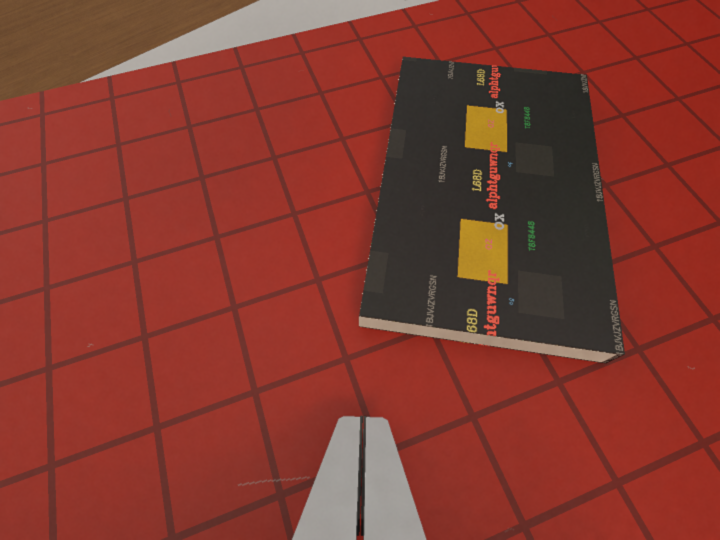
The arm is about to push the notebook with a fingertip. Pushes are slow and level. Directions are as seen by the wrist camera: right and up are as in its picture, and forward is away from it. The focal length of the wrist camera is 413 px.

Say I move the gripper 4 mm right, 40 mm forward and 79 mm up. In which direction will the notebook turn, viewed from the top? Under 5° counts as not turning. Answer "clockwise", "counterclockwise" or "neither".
clockwise

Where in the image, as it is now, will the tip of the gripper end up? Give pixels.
(373, 189)

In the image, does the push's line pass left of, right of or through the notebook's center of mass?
Left of it
